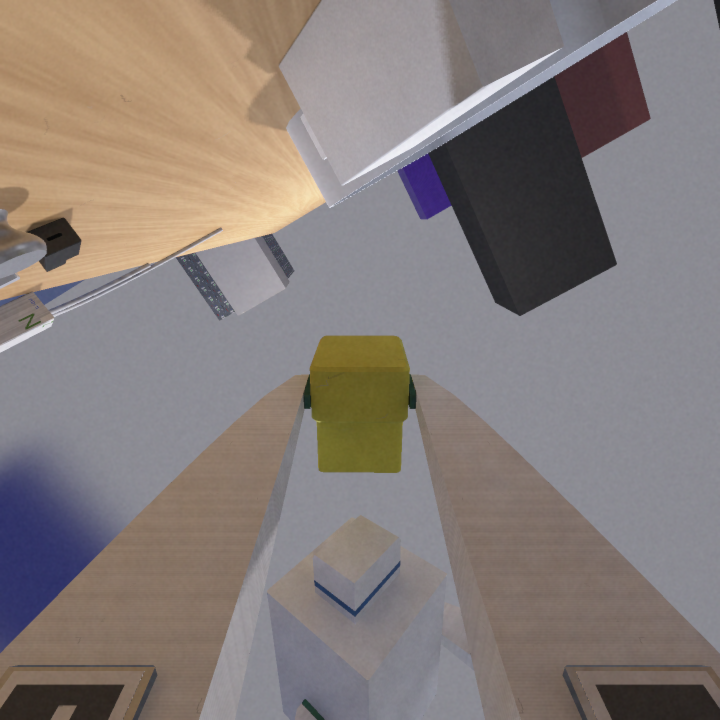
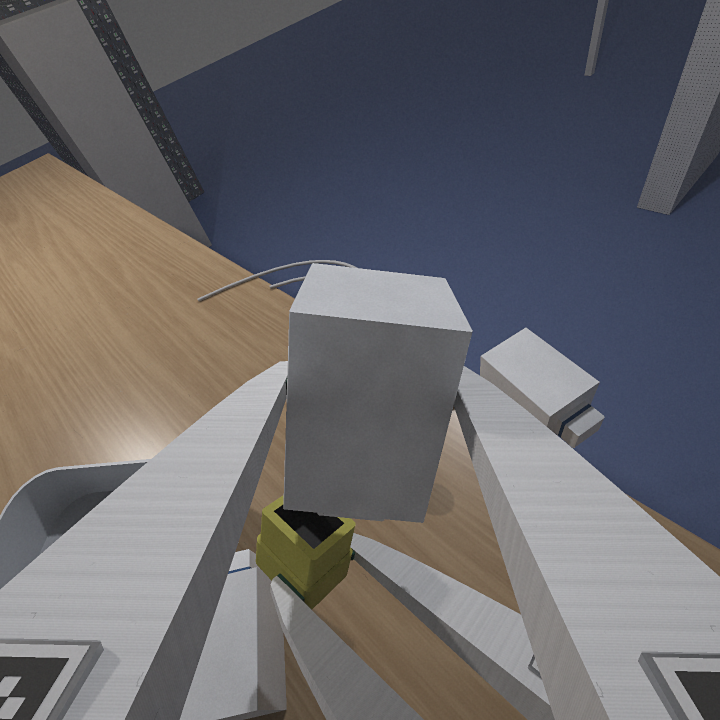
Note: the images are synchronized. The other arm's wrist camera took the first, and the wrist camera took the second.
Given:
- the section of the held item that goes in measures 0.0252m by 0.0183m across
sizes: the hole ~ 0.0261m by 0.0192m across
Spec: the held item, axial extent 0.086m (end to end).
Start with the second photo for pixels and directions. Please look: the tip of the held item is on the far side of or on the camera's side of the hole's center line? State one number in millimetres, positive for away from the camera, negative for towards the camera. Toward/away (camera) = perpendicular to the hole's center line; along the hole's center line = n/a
-11.2
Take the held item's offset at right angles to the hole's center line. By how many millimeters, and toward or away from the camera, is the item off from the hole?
11.2 mm toward the camera.
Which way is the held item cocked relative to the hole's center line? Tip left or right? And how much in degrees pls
3 deg right
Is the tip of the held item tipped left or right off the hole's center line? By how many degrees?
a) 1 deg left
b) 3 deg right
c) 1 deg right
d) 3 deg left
b
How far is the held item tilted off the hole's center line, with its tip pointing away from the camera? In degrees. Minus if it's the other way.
-1
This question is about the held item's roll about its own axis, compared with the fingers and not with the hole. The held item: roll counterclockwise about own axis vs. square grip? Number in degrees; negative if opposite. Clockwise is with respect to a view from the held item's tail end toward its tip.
0
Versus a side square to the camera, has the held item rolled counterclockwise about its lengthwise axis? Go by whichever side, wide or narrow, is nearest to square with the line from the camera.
yes
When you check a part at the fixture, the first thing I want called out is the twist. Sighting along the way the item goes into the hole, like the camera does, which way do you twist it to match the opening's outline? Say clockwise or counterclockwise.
clockwise
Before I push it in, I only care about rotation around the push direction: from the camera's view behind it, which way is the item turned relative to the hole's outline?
Counterclockwise
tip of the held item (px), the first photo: [357, 545]
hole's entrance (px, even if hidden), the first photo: [360, 445]
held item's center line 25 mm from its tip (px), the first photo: [358, 597]
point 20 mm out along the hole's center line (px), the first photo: [360, 491]
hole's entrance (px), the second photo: [309, 517]
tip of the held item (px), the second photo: [351, 500]
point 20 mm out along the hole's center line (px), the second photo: [313, 485]
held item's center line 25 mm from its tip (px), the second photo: [358, 451]
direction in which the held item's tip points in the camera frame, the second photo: [-0.11, 0.88, 0.47]
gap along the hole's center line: 27.3 mm
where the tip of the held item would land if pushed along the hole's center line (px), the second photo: [342, 545]
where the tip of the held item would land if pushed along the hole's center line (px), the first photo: [357, 477]
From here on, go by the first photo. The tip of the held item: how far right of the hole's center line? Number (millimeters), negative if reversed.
-0.9
